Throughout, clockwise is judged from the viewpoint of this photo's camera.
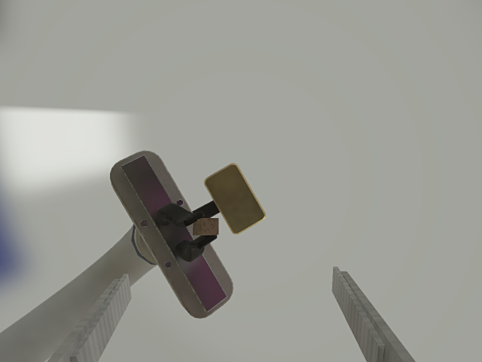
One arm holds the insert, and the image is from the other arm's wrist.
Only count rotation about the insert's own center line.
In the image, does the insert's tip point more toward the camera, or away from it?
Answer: Toward

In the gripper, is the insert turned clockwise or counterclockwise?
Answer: Clockwise

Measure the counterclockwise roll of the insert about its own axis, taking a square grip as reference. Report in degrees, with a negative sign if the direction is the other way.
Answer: -31.8
